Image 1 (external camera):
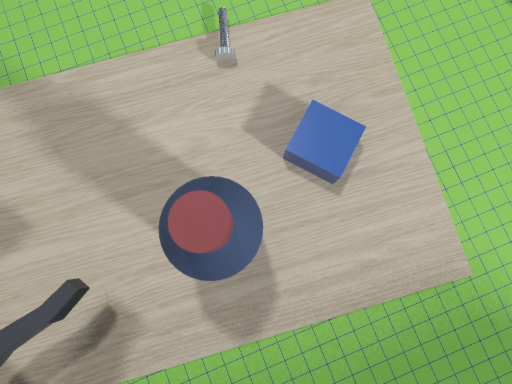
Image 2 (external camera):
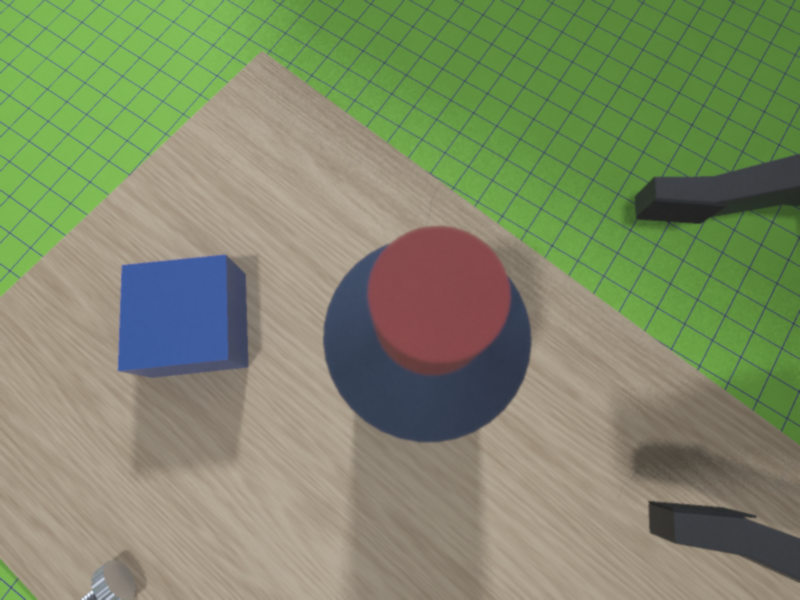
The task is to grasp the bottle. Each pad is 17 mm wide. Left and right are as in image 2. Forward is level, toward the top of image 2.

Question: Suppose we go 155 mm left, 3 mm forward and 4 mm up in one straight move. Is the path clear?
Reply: No
